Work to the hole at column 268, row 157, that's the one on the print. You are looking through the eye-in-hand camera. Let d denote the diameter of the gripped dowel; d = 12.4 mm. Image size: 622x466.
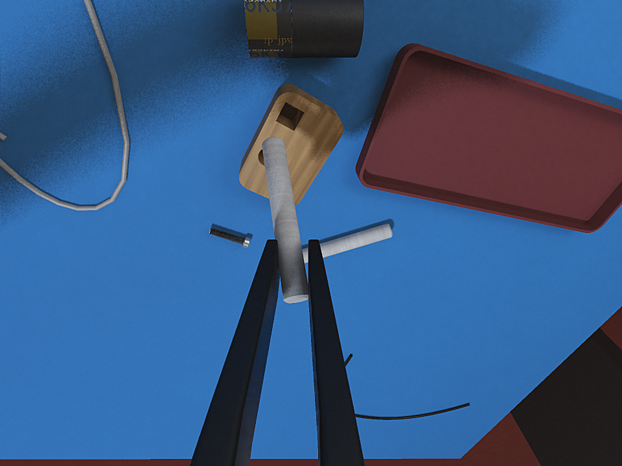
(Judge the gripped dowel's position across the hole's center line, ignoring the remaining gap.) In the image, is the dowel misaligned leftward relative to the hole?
No
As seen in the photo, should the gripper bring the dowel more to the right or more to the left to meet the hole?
It should bring it more to the left.
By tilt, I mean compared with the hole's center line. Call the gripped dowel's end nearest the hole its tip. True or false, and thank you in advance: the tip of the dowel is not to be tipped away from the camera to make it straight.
False
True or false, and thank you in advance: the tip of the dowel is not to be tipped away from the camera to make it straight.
False
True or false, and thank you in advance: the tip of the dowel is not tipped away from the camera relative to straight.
True
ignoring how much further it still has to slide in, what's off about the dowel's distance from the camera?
it's too close
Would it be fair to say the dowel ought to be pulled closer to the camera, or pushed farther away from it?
pushed
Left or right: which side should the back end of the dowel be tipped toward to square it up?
Left
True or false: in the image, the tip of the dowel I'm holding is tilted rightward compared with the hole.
False
